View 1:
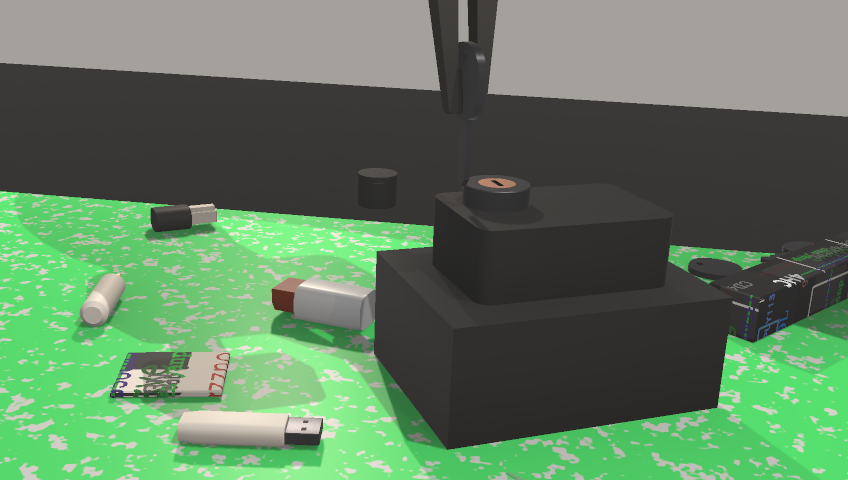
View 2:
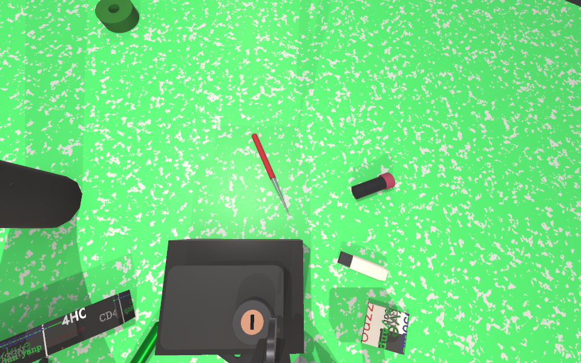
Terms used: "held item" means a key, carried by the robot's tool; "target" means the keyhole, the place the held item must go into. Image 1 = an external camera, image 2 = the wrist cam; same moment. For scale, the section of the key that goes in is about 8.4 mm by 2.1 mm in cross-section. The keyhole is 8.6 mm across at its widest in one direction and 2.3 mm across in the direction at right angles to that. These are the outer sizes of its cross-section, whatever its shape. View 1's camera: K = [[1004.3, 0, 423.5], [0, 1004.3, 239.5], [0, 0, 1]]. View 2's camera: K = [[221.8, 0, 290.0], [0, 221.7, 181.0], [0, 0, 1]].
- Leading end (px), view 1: x=461, y=184
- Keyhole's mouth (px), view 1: x=497, y=183
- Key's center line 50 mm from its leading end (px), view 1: x=468, y=50
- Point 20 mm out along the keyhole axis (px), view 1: x=500, y=131
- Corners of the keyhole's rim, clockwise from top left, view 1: x=489, y=180, x=495, y=180, x=504, y=185, x=498, y=186
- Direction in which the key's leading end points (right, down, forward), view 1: [-0.04, 0.95, 0.31]
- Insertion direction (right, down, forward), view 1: [-0.04, 0.95, 0.31]
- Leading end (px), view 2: x=275, y=321
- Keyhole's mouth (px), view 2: x=252, y=322
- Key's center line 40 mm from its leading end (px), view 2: x=271, y=355
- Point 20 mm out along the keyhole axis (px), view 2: x=247, y=336
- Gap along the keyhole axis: 0 mm
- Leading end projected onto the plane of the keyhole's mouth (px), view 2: x=275, y=321
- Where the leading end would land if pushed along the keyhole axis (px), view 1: x=461, y=185

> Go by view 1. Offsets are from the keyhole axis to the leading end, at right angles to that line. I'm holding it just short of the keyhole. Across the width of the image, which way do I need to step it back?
To the right.

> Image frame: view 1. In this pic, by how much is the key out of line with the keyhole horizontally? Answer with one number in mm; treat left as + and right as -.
+13 mm

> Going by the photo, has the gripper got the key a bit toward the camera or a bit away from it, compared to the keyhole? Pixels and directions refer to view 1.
A bit toward the camera, 6 mm.

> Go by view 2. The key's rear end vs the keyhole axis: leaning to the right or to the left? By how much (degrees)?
0°
